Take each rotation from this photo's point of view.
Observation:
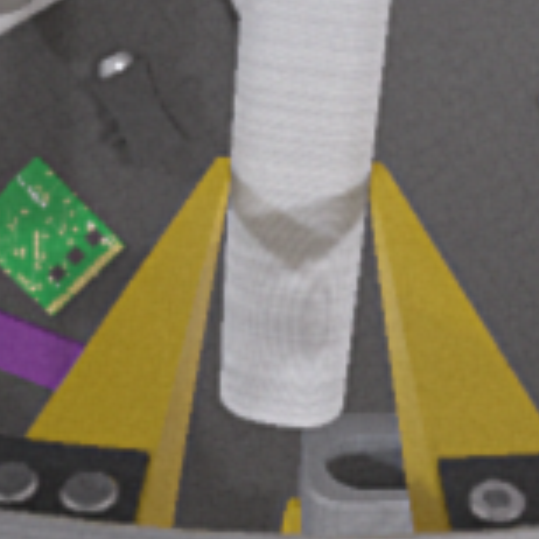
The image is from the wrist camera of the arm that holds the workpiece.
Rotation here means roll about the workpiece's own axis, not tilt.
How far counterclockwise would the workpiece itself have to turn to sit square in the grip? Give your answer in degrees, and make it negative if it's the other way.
8.6
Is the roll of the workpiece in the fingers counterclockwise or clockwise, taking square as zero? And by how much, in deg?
8.6° clockwise
